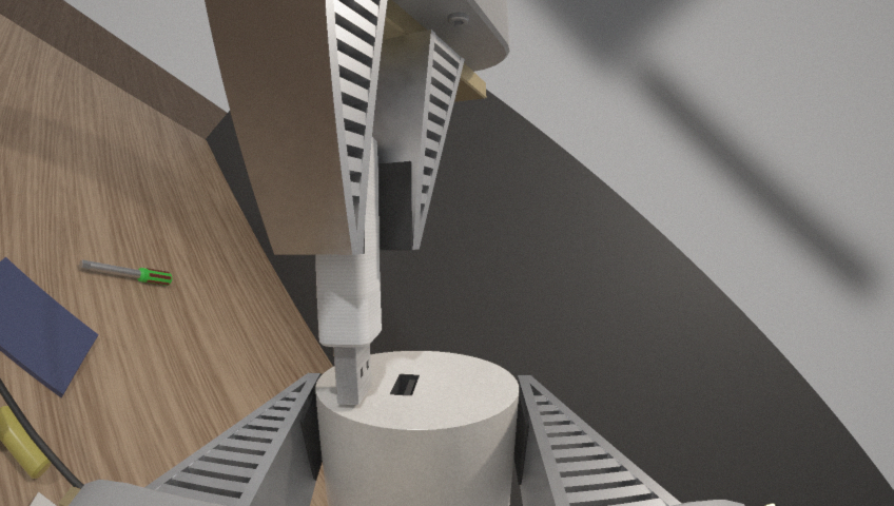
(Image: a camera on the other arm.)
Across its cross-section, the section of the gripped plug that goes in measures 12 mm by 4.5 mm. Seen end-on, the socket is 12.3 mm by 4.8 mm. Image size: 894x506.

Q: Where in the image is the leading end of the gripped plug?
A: (355, 394)
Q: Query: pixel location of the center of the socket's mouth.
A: (405, 384)
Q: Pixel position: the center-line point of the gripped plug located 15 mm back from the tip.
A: (351, 323)
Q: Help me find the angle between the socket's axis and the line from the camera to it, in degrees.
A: 67.4
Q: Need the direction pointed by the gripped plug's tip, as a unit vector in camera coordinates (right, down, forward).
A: [0.01, 1.00, 0.05]
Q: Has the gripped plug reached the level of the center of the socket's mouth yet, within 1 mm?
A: Yes
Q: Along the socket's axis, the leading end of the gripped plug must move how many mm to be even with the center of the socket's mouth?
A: 0.6 mm
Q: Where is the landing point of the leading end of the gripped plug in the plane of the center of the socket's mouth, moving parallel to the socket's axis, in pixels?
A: (355, 397)
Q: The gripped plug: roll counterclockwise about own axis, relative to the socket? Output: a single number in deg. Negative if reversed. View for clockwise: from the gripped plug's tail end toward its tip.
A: +1.4
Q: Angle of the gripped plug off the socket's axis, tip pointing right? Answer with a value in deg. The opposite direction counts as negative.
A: +1.1
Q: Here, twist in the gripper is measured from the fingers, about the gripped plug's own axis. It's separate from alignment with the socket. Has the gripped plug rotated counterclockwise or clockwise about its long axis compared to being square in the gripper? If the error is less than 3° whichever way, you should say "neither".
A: Counterclockwise
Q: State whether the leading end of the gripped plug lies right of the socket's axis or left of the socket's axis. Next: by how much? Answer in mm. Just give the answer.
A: 10.6 mm left
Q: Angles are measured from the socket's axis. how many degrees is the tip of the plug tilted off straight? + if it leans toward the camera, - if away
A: +4.0°
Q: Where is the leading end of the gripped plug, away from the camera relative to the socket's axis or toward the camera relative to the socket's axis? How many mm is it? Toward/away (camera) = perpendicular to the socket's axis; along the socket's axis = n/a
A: 6.6 mm toward
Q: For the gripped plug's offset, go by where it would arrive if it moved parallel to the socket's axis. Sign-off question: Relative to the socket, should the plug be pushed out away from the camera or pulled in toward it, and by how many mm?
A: Out away from the camera, 6.6 mm
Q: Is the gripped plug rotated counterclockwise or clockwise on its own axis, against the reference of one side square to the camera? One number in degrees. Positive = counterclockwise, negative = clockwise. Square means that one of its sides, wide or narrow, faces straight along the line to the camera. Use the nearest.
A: -15.1
